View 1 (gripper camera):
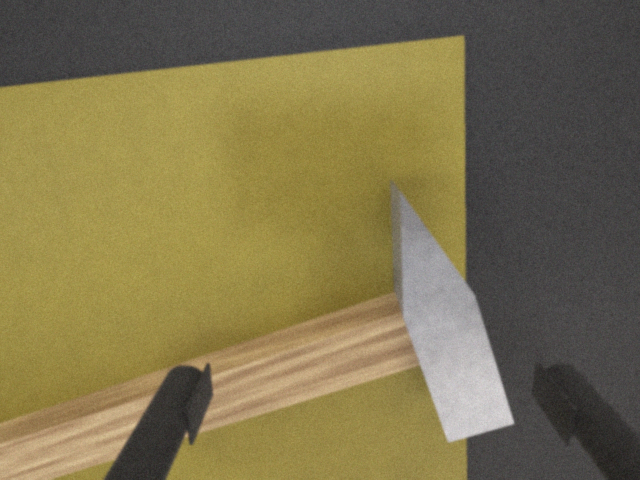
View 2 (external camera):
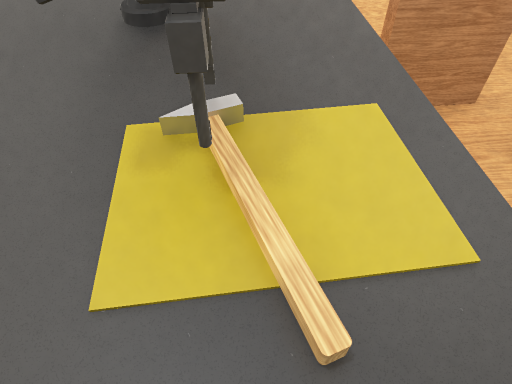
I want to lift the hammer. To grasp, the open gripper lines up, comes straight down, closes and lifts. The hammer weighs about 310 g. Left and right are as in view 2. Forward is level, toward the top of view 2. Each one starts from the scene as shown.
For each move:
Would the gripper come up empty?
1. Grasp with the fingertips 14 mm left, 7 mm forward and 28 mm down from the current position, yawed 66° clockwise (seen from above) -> Yes.
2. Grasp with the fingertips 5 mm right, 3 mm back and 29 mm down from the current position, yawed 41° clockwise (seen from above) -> Yes.
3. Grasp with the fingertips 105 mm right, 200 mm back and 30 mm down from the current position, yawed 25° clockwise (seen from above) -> Yes.
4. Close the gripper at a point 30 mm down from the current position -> No.
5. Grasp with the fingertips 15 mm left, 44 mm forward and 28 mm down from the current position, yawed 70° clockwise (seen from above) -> Yes.
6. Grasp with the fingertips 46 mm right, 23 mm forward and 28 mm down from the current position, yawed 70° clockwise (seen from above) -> Yes.
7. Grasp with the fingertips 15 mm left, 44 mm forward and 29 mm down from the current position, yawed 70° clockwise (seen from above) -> Yes.
